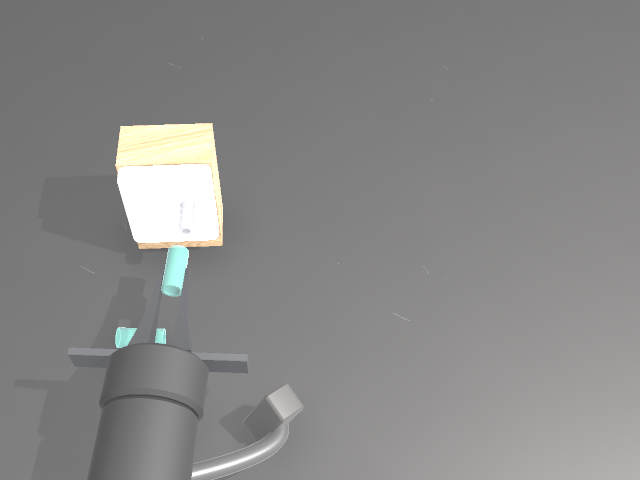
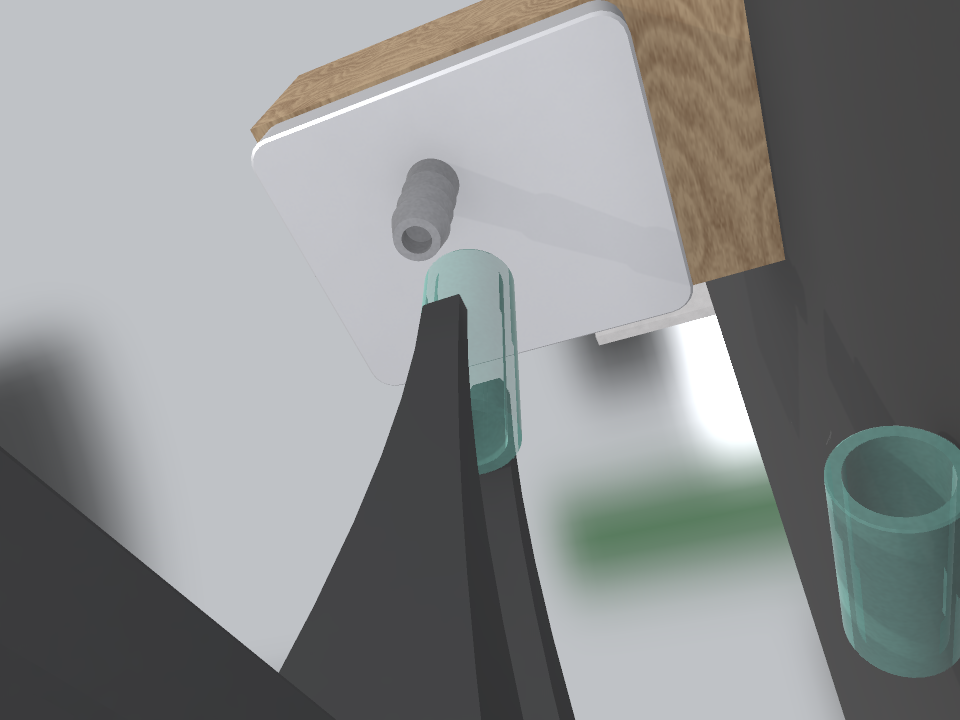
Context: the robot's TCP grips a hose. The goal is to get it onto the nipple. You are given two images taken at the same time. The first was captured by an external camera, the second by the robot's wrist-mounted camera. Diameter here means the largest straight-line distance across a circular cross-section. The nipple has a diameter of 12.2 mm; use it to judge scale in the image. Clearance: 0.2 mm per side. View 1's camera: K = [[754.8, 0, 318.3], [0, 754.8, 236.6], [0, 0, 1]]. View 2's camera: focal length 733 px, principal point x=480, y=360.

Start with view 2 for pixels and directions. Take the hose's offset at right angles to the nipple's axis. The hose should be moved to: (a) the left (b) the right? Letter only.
a
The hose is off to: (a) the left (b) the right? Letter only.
b
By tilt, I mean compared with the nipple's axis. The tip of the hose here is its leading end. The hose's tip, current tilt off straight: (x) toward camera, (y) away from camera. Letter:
x
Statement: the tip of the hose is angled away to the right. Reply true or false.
false
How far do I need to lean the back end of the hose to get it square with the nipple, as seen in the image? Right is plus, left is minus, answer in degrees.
-4.3°
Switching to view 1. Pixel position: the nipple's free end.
x=186, y=231
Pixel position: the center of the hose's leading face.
x=178, y=250
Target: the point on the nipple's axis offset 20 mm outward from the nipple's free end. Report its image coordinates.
x=185, y=251
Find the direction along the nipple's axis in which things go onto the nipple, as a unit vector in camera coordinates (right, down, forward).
[-0.07, -0.80, 0.60]
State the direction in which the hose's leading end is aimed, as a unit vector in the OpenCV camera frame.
[0.03, -0.81, 0.58]
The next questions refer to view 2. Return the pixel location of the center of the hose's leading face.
x=469, y=286
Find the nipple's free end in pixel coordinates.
x=416, y=240
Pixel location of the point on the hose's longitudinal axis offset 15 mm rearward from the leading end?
x=467, y=337
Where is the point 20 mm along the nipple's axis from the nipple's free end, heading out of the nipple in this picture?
x=401, y=293
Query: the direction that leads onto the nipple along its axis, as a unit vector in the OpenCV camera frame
[0.06, -0.60, 0.80]
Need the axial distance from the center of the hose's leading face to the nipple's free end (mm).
12.4 mm
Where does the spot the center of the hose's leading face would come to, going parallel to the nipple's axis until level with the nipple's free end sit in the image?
x=474, y=253
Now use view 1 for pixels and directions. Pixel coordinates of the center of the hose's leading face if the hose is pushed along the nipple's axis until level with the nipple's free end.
x=179, y=238
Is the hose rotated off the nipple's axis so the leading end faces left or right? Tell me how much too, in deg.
right, 5.3°
